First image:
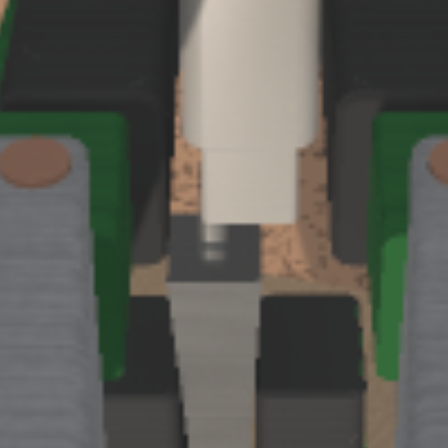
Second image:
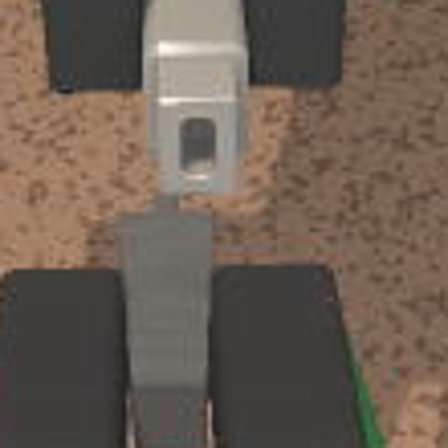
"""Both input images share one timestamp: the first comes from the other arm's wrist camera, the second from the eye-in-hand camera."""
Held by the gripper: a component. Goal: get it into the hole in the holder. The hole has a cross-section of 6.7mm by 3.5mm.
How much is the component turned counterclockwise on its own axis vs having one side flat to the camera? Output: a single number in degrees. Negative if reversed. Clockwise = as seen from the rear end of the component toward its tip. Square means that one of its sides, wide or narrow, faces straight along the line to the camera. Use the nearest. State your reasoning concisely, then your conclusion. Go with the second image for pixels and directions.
Across its tip, its midline runs from [152, 216] to [179, 216]
Square to the camera, that would run from [152, 216] to [179, 216]
So it's rolled about 0°
Answer: 0
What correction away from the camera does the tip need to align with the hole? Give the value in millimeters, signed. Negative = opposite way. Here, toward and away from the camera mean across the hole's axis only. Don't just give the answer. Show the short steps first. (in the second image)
The second image: tip at [165, 216], hole at [198, 148]
The first image: tip at [212, 177], hole at [249, 182]
Let g be the gap along the axis, d the offset away from the second image's camera, and s the offset to the right in the second image
s ≈ -3.5 mm
In the second image it looks 6.9 mm out along the axis: 0.47 g + 0.88 d + 0.02 s = 6.9
In the first image it looks -0.4 mm out along the axis: 0.73 g - 0.68 d = -0.4
Solving: g = 4.6 mm, d = 5.5 mm
Answer: -5.5
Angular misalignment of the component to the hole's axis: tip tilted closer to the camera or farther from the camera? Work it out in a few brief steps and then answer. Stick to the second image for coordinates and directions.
Tip at [165, 216]
30 mm back along its center line: [168, 372]
If it were straight, that would be at [166, 389]
The difference has a component of 16.7 px closer to the camera
At about 9.16 px/mm, that's 16.7 / 9.16 = 1.8 mm
Its rear end leans asin(1.8 / 30) = 3° that way, so its tip points farther from the camera
Answer: farther
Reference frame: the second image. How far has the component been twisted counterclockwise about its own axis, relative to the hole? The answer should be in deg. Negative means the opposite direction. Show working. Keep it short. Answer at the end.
Across its tip, its midline runs from [152, 216] to [179, 216]
Matched to the hole, that would run from [152, 217] to [179, 216]
So it's rolled about 1° clockwise
Answer: -1
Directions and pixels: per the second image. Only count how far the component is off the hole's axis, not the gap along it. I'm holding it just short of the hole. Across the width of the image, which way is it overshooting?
To the left.
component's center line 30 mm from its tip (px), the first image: [218, 396]
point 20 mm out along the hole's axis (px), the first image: [249, 330]
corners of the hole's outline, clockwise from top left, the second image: [180, 120], [214, 119], [215, 176], [181, 176]
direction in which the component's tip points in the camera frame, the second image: [-0.02, -0.55, 0.84]
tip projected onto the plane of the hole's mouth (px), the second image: [165, 195]
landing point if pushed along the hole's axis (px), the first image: [212, 142]
